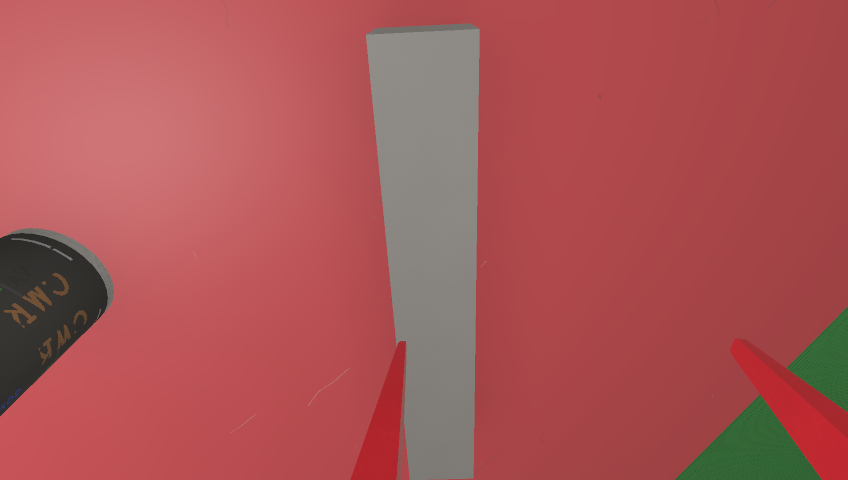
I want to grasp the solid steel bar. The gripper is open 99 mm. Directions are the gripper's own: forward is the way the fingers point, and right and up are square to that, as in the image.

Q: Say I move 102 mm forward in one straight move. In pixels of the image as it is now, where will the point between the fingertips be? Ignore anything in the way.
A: (511, 206)

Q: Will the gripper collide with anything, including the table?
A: Yes.

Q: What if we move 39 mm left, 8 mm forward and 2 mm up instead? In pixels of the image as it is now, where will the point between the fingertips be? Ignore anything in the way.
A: (439, 323)

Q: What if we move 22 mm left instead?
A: (495, 346)

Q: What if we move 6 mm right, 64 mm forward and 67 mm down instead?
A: (526, 358)

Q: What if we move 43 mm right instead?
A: (712, 344)

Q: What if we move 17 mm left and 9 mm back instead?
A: (516, 367)

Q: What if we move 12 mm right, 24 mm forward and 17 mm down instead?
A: (577, 334)

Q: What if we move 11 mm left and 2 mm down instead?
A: (531, 351)

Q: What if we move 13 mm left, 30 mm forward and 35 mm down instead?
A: (503, 361)
